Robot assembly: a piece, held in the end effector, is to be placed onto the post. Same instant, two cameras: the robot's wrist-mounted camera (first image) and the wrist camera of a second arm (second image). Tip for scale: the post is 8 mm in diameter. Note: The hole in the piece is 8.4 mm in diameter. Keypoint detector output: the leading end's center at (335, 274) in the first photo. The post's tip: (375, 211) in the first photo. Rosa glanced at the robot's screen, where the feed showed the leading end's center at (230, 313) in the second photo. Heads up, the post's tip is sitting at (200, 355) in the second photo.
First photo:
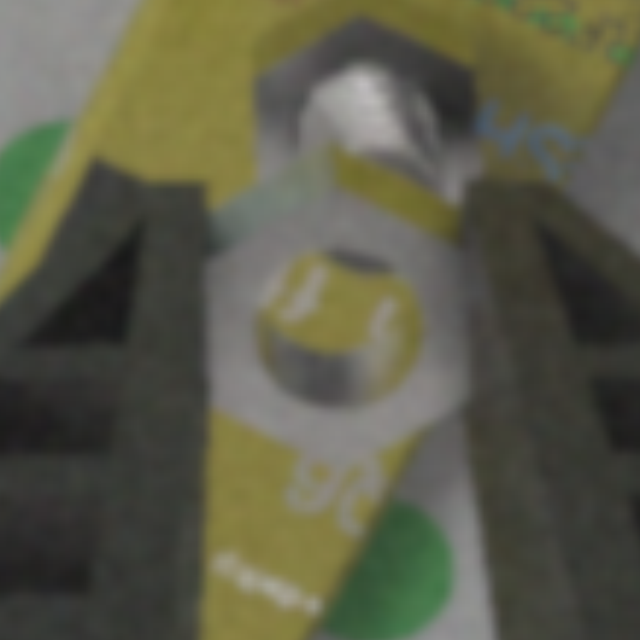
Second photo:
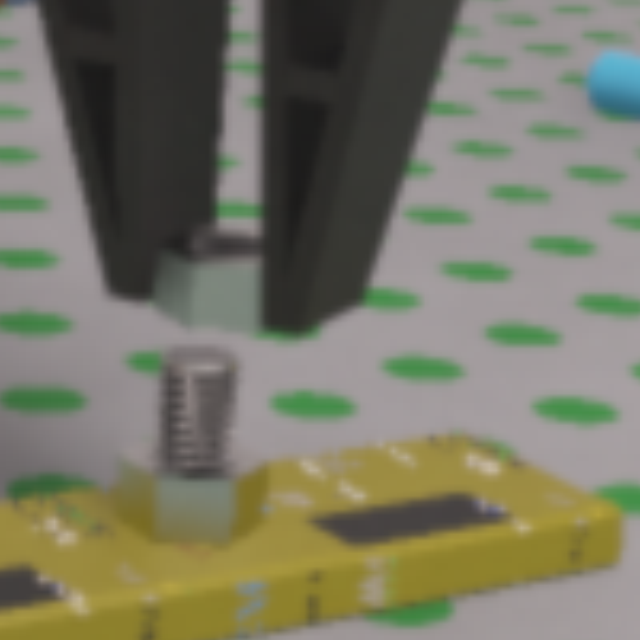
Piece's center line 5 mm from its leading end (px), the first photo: (337, 314)
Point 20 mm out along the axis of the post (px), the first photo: (393, 397)
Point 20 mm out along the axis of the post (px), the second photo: (212, 155)
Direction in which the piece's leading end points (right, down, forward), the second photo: [-0.04, 0.97, 0.25]
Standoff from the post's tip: 4 mm
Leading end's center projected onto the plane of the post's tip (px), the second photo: (228, 356)
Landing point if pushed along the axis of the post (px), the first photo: (332, 238)

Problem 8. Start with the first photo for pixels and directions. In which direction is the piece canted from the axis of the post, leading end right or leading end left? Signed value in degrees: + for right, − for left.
0

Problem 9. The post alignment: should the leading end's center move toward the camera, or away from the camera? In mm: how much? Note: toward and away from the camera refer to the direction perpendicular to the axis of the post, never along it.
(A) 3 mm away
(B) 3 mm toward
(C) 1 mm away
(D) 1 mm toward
D

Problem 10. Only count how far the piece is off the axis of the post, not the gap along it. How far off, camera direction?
1 mm too far from the camera.
